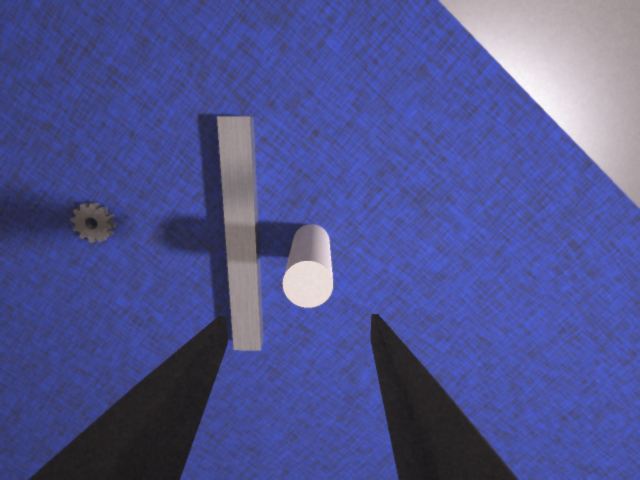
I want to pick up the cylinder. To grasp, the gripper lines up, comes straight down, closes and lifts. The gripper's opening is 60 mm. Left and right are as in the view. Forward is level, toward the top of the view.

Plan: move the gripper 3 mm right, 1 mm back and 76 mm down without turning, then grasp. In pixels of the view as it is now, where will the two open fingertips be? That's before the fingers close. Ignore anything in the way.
(262, 267) and (359, 266)

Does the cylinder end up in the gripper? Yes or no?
Yes
